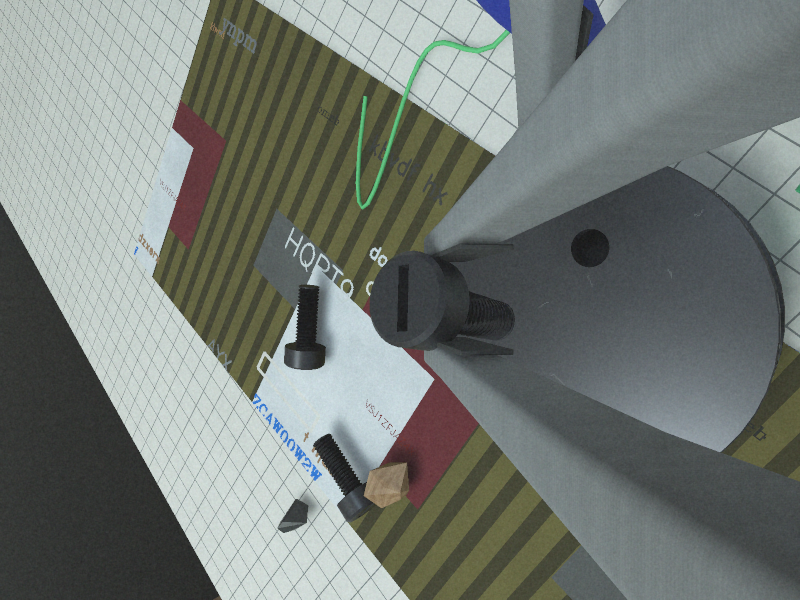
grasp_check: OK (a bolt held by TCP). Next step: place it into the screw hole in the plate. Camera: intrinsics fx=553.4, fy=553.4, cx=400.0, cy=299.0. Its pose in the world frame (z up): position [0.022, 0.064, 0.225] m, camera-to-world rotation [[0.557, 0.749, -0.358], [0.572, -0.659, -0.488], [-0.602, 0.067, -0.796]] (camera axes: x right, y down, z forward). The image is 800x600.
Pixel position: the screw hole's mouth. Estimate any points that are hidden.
(589, 248)
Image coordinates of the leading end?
(497, 321)
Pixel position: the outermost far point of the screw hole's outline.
(571, 250)
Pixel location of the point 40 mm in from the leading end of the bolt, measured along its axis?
(416, 301)
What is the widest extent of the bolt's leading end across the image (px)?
39 px
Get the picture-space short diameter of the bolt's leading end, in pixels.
34 px
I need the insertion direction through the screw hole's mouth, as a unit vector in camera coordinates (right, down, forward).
[0.60, -0.07, 0.80]
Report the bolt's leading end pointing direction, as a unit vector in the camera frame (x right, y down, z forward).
[0.62, 0.15, 0.77]
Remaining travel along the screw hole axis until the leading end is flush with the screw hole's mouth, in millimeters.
49.3 mm
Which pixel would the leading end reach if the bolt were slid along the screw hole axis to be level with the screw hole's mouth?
(560, 307)
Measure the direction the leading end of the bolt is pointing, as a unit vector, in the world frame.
[0.18, -0.12, -0.98]
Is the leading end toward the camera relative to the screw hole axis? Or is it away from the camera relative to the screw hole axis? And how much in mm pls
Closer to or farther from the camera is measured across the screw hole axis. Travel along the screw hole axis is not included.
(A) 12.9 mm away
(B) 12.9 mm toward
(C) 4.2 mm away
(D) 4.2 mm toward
A
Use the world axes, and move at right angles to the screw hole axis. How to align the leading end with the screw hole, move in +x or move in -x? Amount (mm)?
-x, 8.4 mm
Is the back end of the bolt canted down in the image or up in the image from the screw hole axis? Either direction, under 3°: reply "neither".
up
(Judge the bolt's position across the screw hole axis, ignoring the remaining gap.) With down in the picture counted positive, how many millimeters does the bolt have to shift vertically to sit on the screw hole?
-20.1 mm
